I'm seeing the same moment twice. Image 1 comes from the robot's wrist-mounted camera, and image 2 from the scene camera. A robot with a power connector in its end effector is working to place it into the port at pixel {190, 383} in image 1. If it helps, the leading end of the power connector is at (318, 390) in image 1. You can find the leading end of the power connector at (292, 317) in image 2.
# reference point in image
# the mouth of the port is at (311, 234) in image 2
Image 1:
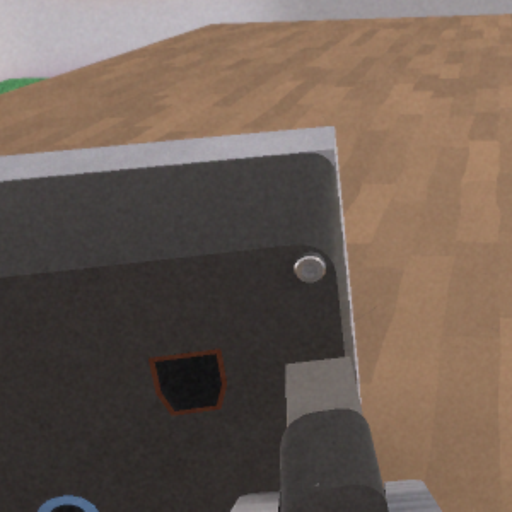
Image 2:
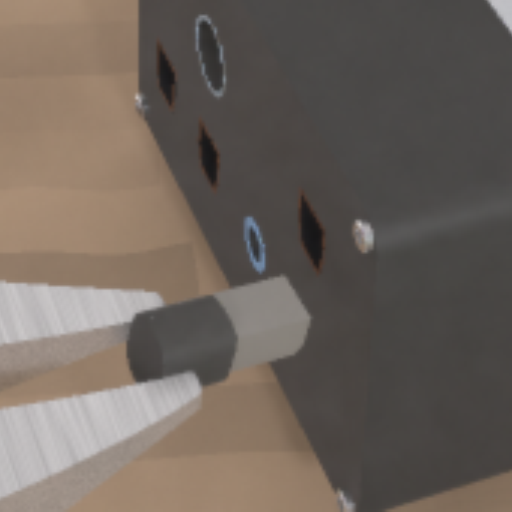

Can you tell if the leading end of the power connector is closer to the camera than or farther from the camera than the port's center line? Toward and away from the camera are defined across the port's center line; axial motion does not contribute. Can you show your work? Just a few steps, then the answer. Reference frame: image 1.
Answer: Image 1: tip at (318, 390), port at (190, 383)
Image 2: tip at (292, 317), port at (311, 234)
Let g be the gap along the axis, d the offset away from image 1's camera, and s the offset to the right in image 1
s ≈ 26.7 mm
In image 1 it looks -3.0 mm out along the axis: 0.68 g + 0.73 d - 0.09 s = -3.0
In image 2 it looks 8.2 mm out along the axis: 0.96 g + 0.26 d - 0.14 s = 8.2
Solving: g = 16.9 mm, d = -16.6 mm
Final answer: closer
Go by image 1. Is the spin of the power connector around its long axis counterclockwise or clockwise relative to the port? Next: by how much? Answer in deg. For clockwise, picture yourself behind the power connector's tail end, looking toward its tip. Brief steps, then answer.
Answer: Across its tip, its midline runs from (286, 395) to (349, 386)
Matched to the port, that would run from (286, 397) to (349, 383)
So it's rolled about 5° clockwise
Final answer: 5° clockwise
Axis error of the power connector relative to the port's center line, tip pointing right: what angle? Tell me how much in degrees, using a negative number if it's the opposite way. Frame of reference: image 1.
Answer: -4
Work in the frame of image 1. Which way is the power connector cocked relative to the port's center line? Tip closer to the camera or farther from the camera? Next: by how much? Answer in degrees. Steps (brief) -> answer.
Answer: If it were straight, the power connector would be seen about 43° from end-on
It's seen about 34° from end-on
Its tail end leans 43 - 34 = 9° closer to the camera, so its tip points farther from the camera
Final answer: 9° farther
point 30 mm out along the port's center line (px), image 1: (149, 509)
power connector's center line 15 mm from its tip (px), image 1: (324, 443)
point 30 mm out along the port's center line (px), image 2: (186, 267)
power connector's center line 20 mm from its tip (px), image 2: (209, 339)
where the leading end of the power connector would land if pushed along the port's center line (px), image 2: (364, 298)
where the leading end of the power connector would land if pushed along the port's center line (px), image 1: (320, 334)
